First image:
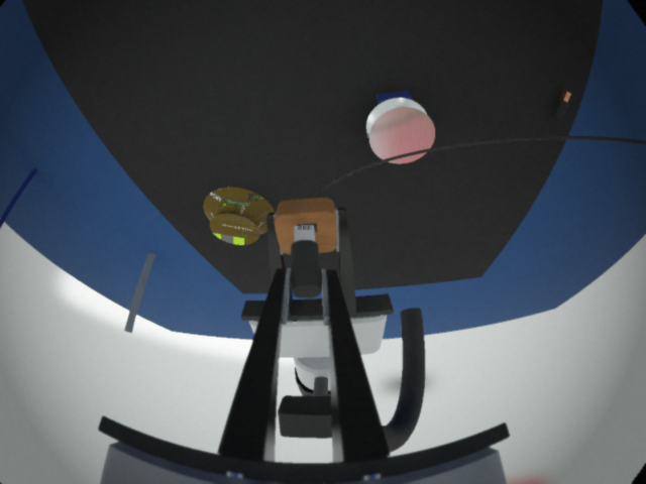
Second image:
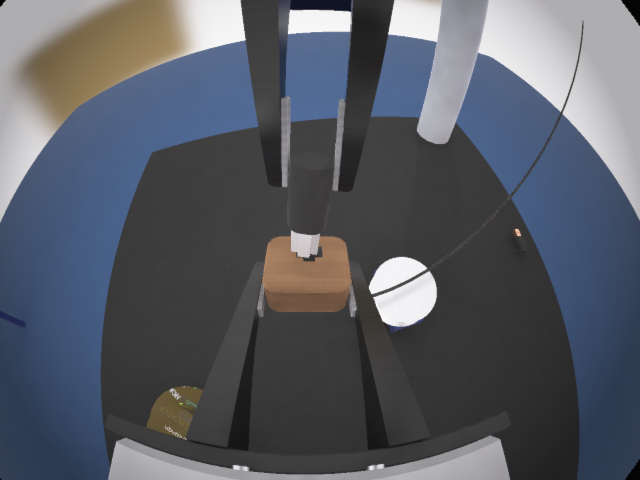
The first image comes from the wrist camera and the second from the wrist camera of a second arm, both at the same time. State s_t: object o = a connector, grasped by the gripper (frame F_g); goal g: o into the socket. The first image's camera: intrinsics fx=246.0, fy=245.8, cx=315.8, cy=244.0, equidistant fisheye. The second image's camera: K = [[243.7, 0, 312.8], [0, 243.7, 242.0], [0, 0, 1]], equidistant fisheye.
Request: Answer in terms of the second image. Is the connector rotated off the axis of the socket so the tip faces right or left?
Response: Left

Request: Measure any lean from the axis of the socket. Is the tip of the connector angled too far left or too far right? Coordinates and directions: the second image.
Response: Too far left

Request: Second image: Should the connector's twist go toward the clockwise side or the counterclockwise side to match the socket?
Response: counterclockwise

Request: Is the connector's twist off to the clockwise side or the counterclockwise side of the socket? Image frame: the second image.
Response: clockwise

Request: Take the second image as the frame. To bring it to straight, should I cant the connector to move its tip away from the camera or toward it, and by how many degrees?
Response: Tip toward the camera, 4°
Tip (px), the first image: (303, 229)
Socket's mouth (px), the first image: (307, 228)
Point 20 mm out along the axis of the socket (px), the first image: (306, 250)
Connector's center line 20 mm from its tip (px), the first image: (305, 254)
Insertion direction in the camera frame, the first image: [0.00, -0.66, 0.75]
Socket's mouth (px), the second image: (309, 251)
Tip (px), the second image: (304, 247)
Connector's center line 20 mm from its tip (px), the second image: (307, 215)
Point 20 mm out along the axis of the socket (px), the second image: (309, 217)
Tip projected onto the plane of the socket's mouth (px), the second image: (304, 250)
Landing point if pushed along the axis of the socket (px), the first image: (303, 227)
